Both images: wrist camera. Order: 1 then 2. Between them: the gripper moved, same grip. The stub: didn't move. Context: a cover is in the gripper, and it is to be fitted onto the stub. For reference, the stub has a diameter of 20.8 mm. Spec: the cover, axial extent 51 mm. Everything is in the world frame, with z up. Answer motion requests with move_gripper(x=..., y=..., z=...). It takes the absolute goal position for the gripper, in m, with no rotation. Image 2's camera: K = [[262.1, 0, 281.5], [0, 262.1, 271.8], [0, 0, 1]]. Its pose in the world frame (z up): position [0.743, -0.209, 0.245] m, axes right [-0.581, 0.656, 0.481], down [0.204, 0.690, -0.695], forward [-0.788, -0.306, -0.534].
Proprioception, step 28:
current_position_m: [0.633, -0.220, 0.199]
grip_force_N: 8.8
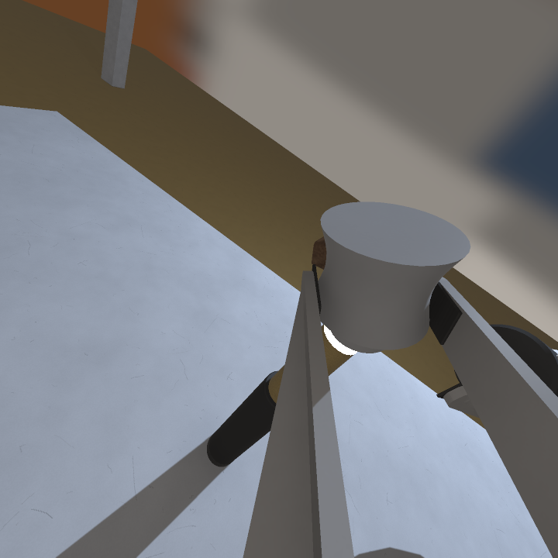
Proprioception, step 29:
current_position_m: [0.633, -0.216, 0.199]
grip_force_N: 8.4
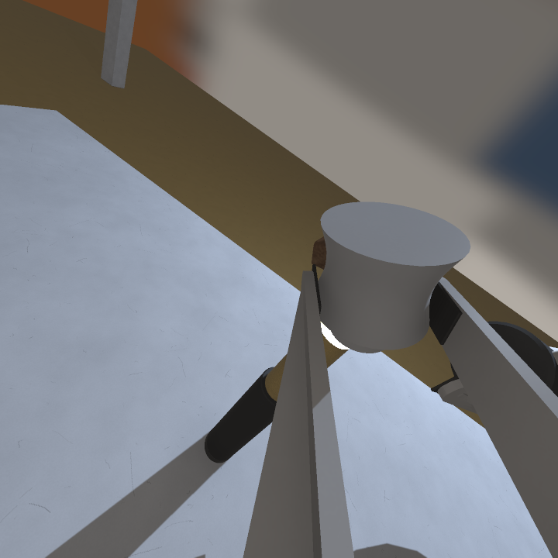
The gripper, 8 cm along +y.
move_gripper(x=0.633, y=-0.136, z=0.199)

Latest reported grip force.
8.4 N

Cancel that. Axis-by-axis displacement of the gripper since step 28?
[0.000, 0.004, 0.000]
